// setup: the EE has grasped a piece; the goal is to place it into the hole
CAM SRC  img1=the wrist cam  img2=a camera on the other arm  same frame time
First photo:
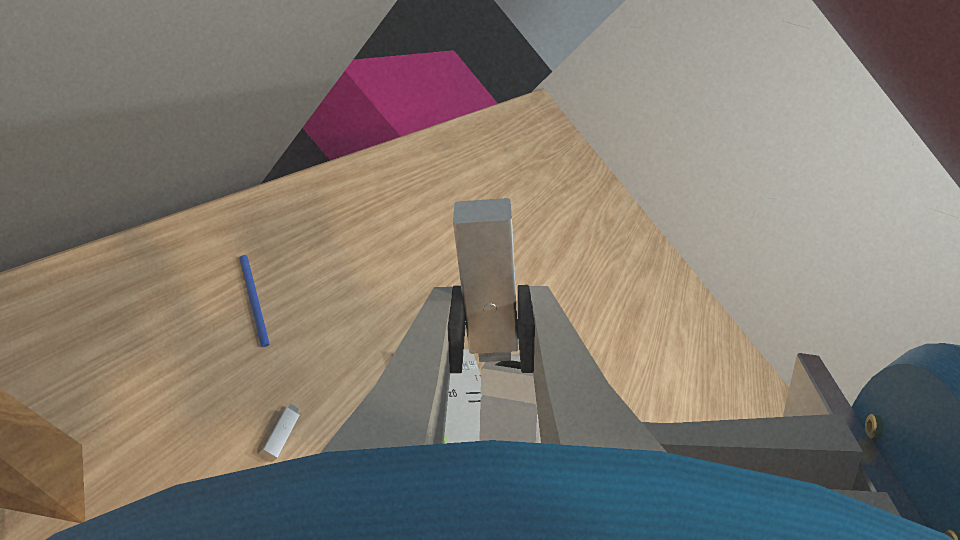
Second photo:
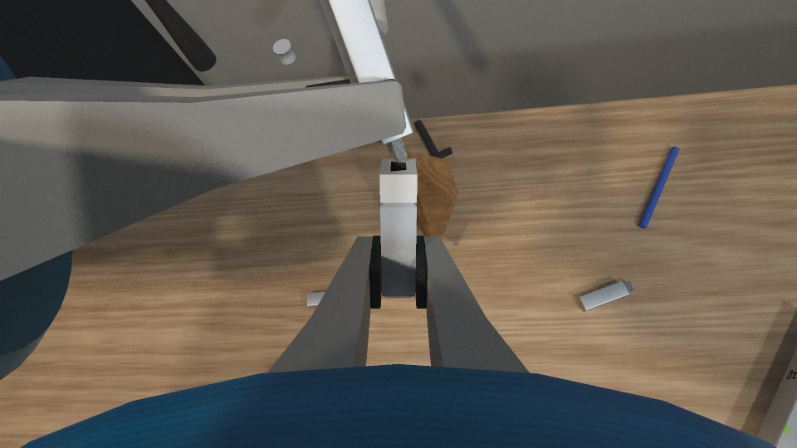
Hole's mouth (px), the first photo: (514, 364)
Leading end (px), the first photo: (495, 357)
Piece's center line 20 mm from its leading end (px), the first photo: (488, 281)
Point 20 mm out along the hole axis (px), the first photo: (518, 273)
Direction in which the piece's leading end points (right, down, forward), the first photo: [0.08, 0.81, 0.58]
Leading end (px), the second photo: (399, 157)
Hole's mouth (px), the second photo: (398, 166)
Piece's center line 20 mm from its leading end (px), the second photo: (367, 67)
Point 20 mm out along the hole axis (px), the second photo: (398, 67)
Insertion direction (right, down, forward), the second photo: [0.00, 0.92, 0.40]
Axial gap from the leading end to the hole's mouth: 0.8 mm
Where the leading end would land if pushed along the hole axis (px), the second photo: (399, 160)
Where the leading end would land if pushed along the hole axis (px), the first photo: (495, 360)
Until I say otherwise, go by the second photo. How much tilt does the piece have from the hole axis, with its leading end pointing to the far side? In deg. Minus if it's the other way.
0
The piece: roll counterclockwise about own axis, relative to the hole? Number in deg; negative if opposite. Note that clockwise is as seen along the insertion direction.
16
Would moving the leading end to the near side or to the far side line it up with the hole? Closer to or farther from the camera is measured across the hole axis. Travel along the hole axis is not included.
Near side
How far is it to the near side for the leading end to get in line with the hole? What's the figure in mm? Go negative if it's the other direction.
4.2
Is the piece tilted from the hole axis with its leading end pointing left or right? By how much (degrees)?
19° right
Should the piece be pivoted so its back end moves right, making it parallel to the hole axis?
Yes
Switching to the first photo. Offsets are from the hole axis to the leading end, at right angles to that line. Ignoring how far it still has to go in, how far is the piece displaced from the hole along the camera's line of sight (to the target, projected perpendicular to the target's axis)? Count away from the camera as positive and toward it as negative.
+1.2 mm
